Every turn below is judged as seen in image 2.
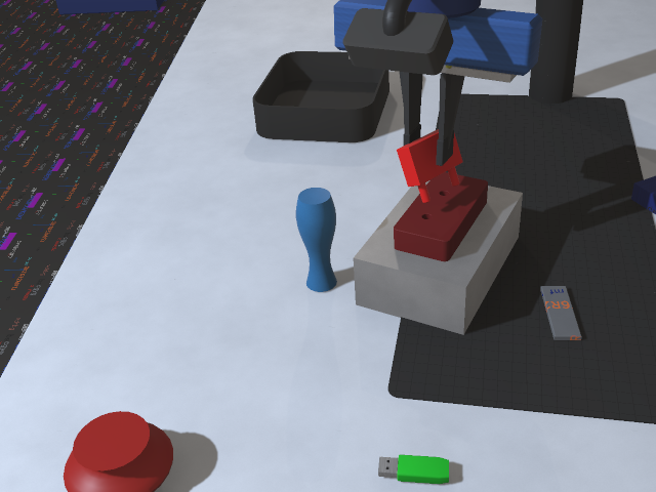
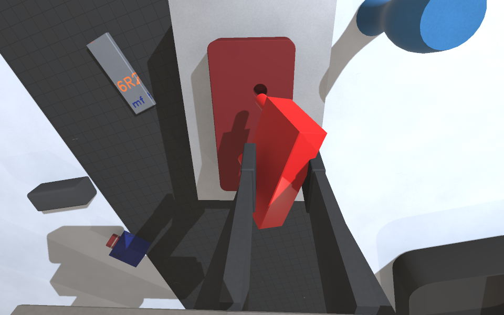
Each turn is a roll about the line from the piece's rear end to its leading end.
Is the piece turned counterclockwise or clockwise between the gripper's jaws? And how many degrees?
clockwise, 18.0°
